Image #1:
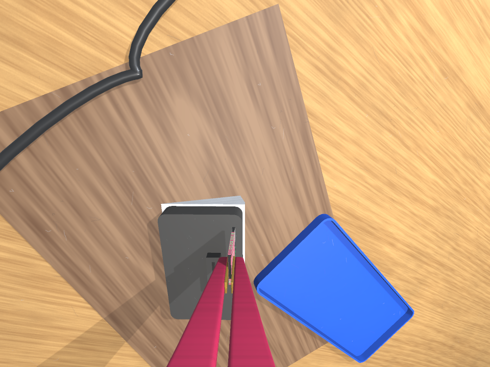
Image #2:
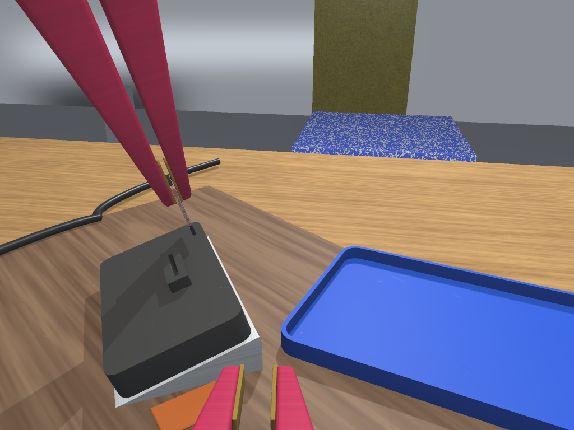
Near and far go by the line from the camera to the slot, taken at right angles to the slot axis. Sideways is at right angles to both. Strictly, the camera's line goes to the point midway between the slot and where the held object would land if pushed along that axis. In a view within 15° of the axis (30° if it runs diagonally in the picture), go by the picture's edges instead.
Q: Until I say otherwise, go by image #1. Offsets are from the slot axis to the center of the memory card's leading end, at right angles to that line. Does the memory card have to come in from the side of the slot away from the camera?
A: No

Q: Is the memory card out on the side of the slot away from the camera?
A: No

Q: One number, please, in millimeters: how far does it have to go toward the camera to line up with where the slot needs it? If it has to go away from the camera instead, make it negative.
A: -35.0 mm

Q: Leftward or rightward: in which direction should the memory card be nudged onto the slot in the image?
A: Leftward

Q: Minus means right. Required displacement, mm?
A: 11.2 mm

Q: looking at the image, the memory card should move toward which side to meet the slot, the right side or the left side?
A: the left side
